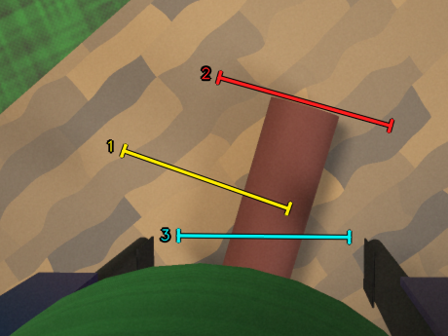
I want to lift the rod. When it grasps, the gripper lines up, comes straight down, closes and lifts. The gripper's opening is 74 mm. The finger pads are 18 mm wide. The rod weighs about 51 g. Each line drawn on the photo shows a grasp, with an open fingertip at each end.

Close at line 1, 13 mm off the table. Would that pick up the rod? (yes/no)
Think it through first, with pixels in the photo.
Open fingertips: (123, 150) and (288, 208)
Way in: a finger hits the rod at (282, 237).
Answer: no
